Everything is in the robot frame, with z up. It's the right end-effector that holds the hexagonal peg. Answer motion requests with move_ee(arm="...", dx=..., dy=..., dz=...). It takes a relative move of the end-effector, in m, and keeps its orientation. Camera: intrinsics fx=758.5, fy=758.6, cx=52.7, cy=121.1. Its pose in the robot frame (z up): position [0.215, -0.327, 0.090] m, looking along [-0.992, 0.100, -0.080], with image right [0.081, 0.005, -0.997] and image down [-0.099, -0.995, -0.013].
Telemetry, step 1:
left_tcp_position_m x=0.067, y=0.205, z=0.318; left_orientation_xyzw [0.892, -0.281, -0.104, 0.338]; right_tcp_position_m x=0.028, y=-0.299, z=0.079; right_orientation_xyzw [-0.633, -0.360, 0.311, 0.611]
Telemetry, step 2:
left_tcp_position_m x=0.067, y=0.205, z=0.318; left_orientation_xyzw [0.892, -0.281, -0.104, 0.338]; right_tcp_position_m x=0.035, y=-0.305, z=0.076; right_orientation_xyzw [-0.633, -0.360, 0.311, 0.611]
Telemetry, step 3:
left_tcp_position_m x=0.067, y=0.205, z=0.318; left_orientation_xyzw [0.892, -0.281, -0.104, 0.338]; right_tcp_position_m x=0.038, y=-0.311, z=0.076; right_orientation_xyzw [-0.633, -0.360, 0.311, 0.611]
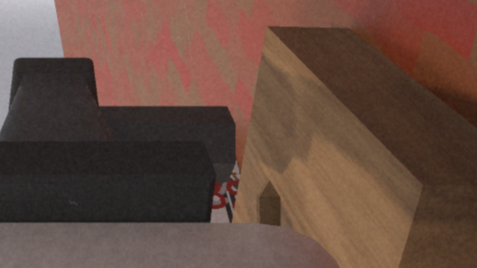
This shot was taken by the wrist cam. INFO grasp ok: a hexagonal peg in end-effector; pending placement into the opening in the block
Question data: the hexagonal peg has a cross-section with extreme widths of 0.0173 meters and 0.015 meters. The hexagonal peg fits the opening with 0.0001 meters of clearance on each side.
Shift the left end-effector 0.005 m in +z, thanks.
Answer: move_ee(arm="left", dx=0.000, dy=0.000, dz=0.005)

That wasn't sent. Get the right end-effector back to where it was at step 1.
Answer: move_ee(arm="right", dx=-0.010, dy=0.012, dz=0.003)

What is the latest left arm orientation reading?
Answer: [0.892, -0.281, -0.104, 0.338]
